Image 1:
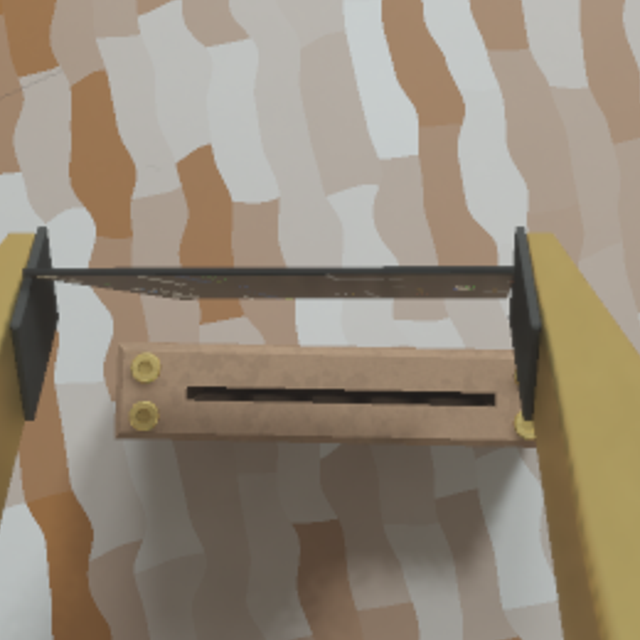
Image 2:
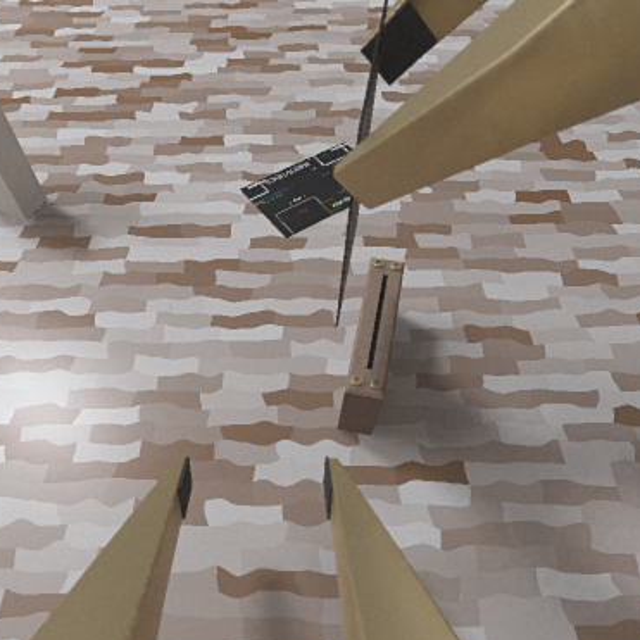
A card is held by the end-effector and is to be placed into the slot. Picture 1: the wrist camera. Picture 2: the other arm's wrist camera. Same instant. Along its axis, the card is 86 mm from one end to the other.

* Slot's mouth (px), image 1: [340, 396]
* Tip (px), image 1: [342, 296]
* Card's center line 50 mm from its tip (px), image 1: [304, 284]
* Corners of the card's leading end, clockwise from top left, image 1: [188, 294], [498, 293], [498, 298], [188, 299]
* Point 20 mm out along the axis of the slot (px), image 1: [340, 401]
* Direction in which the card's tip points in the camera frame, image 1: [0.10, 0.16, 0.98]
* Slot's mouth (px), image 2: [378, 319]
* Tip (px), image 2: [347, 272]
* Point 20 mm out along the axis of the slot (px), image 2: [385, 289]
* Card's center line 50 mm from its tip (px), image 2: [359, 172]
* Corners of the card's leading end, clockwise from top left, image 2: [354, 224], [356, 225], [338, 324], [336, 323]
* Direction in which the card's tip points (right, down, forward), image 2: [0.05, 0.38, 0.92]
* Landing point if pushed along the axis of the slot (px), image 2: [340, 313]
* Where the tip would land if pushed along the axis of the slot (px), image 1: [342, 300]

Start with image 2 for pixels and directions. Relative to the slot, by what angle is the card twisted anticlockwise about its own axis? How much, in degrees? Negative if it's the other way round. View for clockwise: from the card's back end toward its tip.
1

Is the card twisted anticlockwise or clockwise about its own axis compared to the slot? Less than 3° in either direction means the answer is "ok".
ok

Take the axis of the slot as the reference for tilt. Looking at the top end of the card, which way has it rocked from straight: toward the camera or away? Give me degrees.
Toward the camera, 6°

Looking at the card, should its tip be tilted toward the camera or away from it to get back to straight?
toward

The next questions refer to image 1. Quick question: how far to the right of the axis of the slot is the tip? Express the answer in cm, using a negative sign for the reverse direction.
0.0
